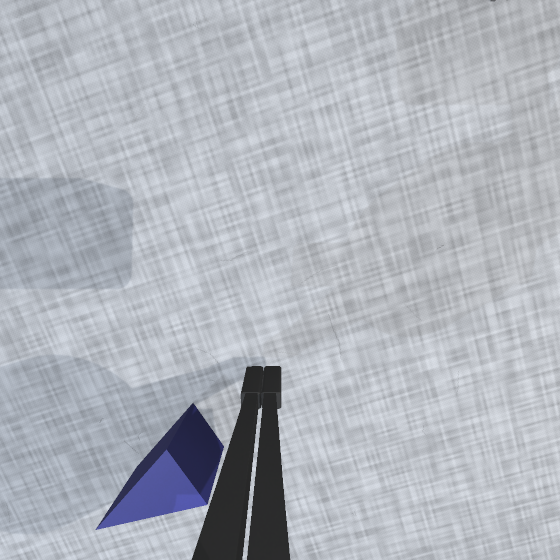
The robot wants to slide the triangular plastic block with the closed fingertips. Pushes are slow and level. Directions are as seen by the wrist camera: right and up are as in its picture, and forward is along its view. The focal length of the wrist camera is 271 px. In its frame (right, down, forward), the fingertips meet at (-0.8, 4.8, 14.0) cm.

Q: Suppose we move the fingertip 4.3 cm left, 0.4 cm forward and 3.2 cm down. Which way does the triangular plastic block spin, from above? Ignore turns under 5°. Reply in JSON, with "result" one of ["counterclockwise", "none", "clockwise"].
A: {"result": "counterclockwise"}

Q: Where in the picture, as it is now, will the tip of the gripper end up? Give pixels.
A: (183, 429)

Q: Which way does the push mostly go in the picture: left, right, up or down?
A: left

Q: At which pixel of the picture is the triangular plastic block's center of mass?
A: (171, 463)

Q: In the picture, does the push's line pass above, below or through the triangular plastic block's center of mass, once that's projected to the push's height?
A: Above it

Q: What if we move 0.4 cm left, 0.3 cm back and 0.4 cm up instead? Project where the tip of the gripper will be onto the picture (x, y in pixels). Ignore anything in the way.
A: (255, 366)

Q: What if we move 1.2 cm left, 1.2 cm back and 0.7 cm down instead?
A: (238, 396)
